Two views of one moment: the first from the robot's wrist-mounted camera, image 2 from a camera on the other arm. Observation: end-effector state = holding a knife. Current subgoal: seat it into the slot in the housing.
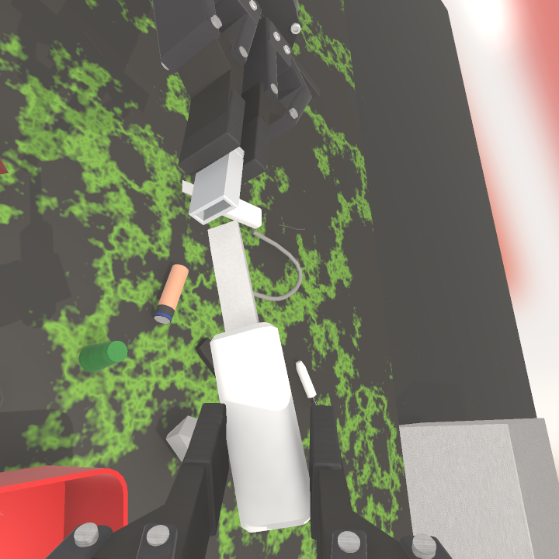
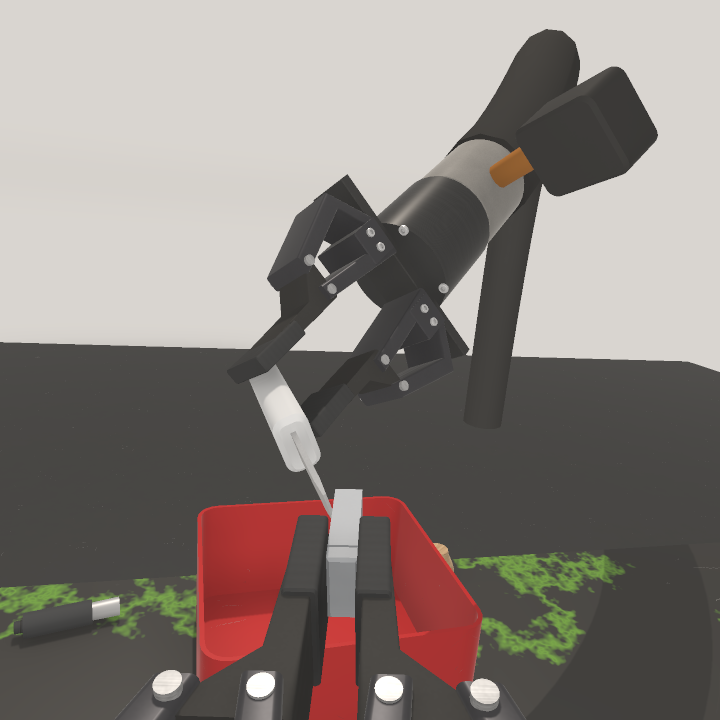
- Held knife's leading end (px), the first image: (222, 225)
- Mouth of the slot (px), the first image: (213, 211)
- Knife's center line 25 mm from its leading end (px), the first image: (235, 291)
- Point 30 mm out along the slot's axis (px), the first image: (202, 283)
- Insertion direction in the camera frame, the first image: [0.03, -0.84, 0.54]
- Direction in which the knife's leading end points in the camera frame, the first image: [-0.21, -0.94, 0.27]
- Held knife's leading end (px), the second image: (330, 509)
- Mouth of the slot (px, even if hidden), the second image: (349, 514)
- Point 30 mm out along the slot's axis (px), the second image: (354, 460)
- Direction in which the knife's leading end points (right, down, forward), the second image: [0.33, 0.34, -0.88]
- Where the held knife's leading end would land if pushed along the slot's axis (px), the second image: (329, 515)
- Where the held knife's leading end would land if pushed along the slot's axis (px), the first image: (223, 219)
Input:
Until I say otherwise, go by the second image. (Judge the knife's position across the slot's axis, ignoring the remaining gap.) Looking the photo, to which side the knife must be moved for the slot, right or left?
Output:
Right
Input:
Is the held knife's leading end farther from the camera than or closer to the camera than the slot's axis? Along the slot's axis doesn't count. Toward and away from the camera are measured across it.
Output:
Farther
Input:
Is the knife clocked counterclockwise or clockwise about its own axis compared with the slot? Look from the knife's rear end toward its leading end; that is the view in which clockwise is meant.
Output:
Clockwise
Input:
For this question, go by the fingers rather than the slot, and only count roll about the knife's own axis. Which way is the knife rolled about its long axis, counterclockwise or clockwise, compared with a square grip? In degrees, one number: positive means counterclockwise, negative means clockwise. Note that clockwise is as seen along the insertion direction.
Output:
17
